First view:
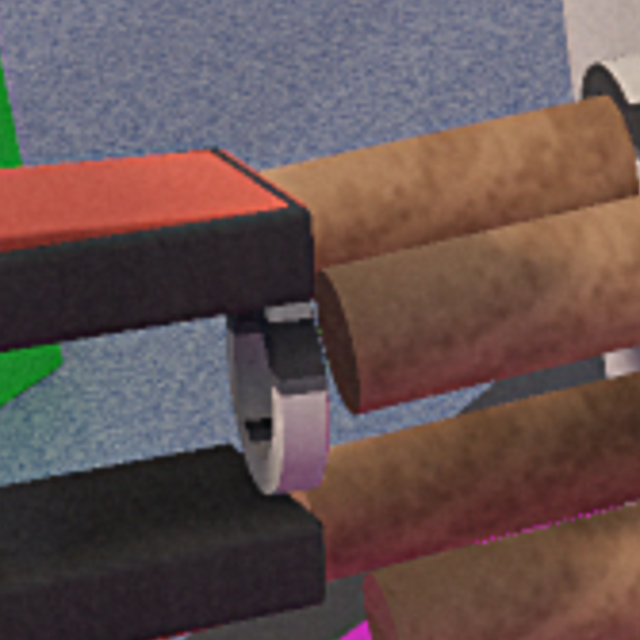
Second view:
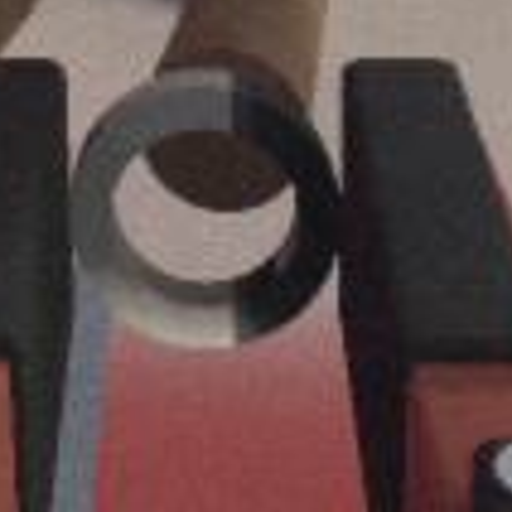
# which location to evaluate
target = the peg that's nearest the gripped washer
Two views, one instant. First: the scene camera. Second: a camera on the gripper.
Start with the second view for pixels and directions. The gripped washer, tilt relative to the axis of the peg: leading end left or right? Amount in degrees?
left, 7°

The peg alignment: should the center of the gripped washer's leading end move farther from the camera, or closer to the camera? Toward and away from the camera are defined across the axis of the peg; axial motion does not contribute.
closer
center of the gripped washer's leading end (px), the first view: (299, 376)
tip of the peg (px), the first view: (337, 342)
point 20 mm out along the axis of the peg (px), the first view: (149, 387)
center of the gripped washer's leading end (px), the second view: (204, 195)
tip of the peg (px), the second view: (222, 131)
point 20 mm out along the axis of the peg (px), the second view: (194, 224)
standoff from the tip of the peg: 5.3 mm
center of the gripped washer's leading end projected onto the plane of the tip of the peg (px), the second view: (211, 172)
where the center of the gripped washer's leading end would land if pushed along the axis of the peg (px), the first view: (348, 364)

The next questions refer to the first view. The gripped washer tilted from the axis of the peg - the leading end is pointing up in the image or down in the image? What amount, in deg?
down, 6°

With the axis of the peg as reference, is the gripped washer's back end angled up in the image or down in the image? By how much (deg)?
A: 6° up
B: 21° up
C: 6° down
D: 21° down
A
